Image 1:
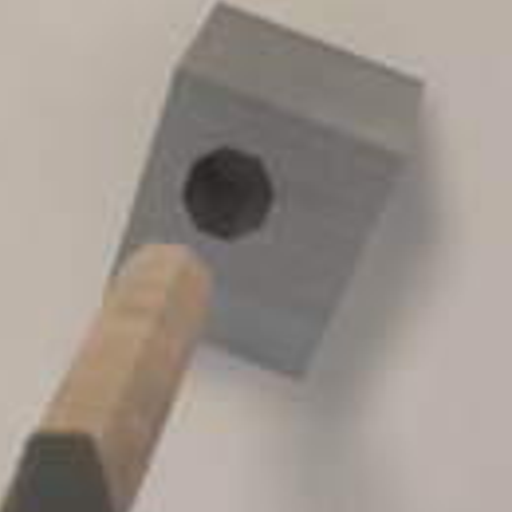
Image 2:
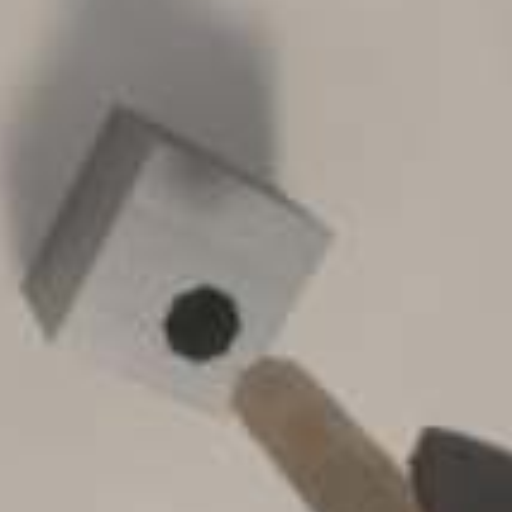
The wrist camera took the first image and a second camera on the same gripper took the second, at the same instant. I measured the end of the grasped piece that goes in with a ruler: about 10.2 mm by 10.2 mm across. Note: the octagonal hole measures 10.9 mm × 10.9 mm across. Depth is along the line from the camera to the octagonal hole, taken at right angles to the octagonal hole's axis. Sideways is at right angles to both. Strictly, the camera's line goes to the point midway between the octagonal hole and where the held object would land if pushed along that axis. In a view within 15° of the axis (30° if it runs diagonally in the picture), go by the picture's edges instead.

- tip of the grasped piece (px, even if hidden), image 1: (166, 287)
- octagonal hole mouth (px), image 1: (227, 195)
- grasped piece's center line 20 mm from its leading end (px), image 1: (125, 378)
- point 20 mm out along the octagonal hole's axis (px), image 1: (195, 263)
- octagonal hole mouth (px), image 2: (202, 324)
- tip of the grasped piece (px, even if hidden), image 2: (269, 394)
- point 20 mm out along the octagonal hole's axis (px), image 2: (241, 373)
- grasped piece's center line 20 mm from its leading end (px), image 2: (319, 451)
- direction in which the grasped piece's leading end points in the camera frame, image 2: [-0.28, -0.44, 0.85]
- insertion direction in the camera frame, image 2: [-0.28, -0.46, 0.84]
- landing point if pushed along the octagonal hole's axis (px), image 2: (214, 327)
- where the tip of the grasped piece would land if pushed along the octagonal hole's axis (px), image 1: (213, 193)
